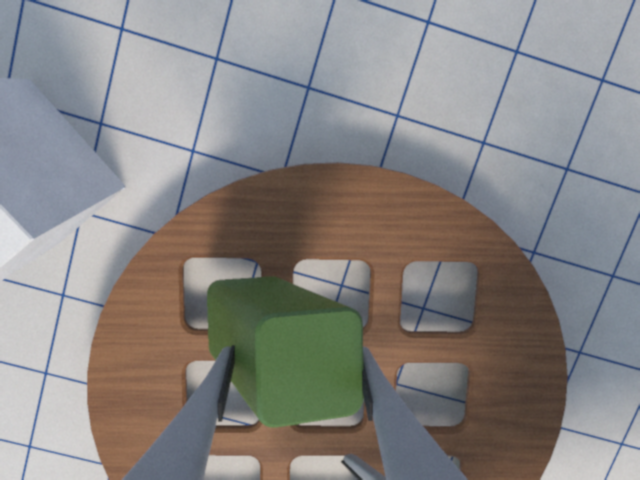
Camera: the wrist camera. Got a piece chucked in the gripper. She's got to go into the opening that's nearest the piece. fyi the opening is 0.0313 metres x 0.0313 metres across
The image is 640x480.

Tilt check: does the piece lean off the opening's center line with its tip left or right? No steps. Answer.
Left

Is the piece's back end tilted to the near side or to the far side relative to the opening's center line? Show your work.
Tip at [246, 316]
50 mm back along its center line: [283, 344]
If it were straight, that would be at [233, 376]
The difference has a component of 39.0 px to the near side
At about 3.03 px/mm, that's 39.0 / 3.03 = 12.9 mm
Its back end leans asin(12.9 / 50) = 15° that way, so its tip points to the far side
=> Near side

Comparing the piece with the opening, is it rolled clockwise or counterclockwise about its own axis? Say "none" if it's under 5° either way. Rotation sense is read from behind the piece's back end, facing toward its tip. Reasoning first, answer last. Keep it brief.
Across its tip, its midline runs from [245, 280] to [247, 352]
Matched to the opening, that would run from [246, 280] to [247, 352]
So it's rolled about 1° counterclockwise
=> none

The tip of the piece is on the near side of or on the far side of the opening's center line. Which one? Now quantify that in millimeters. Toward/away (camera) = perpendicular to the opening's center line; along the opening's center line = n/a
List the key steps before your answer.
Tip at [246, 316], opening at [221, 296]
Gap along the axis ≈ 12.2 mm
Pushed straight in, it lands at [249, 305]
Its miss has a component of 1.5 px to the far side
Scale that way ≈ 2.34 px/mm
Offset = 1.5 / 2.34 = 0.6 mm
=> Far side, 0.6 mm

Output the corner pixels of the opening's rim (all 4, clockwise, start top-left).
[181, 258], [260, 259], [260, 333], [183, 332]

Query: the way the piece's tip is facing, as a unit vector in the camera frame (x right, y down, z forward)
[-0.34, -0.05, 0.94]

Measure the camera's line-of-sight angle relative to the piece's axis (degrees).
17°
